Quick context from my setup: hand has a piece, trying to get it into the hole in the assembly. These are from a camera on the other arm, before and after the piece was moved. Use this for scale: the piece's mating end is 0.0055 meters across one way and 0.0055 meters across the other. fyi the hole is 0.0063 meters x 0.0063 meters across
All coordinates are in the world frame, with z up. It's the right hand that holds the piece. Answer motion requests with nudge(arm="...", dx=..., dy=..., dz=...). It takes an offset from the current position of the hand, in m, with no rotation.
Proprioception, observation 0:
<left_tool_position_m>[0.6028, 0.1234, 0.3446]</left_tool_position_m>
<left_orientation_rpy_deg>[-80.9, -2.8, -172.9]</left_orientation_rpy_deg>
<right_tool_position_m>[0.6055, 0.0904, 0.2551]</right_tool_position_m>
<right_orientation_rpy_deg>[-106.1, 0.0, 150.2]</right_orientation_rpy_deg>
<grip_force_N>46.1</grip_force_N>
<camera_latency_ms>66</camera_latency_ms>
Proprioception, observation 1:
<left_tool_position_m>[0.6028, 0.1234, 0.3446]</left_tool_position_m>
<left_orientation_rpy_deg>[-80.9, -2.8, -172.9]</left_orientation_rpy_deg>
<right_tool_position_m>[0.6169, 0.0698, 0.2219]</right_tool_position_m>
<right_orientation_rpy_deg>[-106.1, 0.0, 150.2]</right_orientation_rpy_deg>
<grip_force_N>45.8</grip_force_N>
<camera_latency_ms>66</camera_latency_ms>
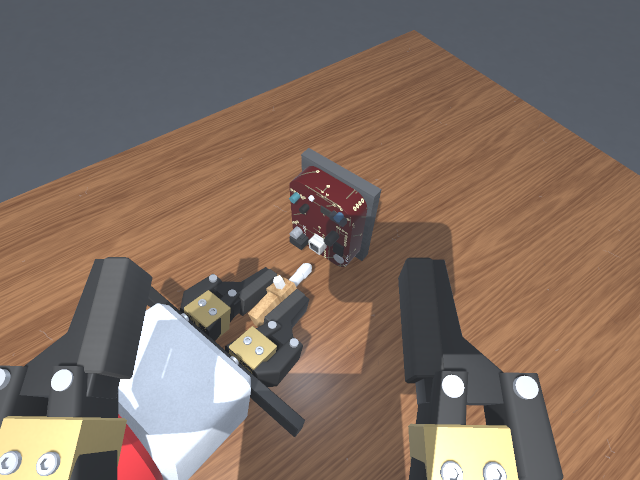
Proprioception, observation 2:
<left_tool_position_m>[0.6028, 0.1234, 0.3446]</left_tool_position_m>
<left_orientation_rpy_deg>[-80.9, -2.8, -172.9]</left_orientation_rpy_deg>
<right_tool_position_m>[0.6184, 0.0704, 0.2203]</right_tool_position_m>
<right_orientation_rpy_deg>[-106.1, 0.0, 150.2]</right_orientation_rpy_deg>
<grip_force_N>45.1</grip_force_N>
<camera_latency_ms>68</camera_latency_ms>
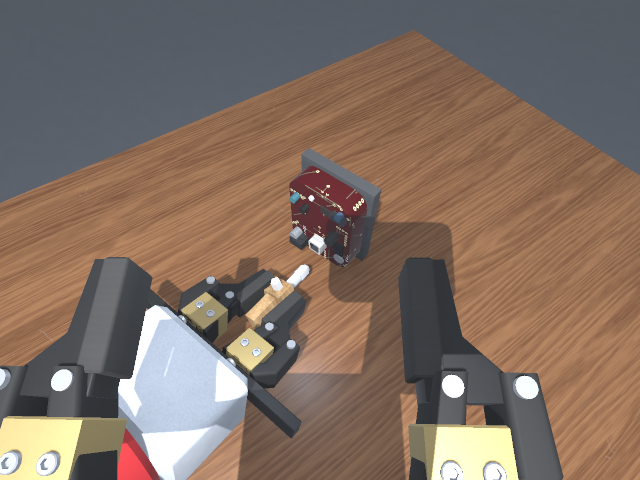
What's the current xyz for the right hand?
[0.6184, 0.0704, 0.2203]

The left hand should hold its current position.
nudge(arm="left", dx=0.0000, dy=0.0000, dz=0.0000)

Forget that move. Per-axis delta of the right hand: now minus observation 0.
[0.0129, -0.0200, -0.0348]
